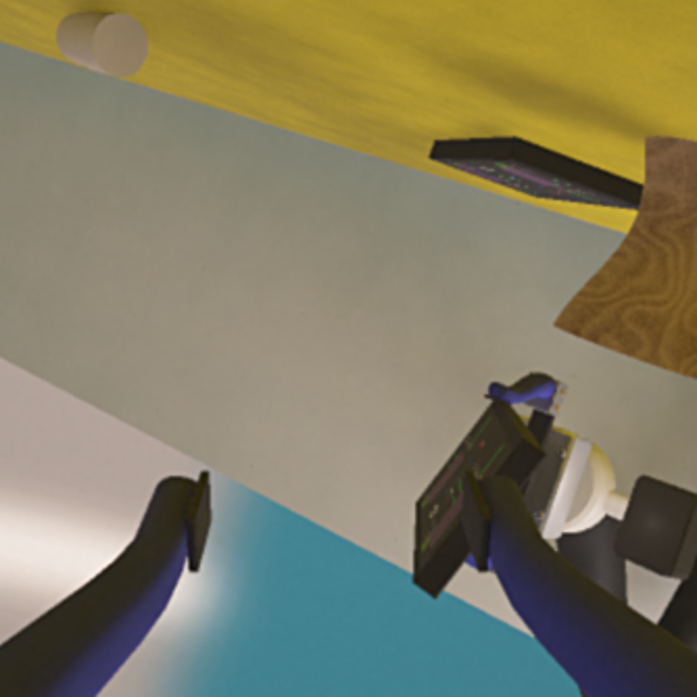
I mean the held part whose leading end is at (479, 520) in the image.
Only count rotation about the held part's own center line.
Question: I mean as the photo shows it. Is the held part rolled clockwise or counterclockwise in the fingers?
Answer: Clockwise
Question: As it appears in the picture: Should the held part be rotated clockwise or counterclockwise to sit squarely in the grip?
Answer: Counterclockwise
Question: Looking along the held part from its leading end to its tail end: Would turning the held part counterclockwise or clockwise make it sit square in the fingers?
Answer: Counterclockwise
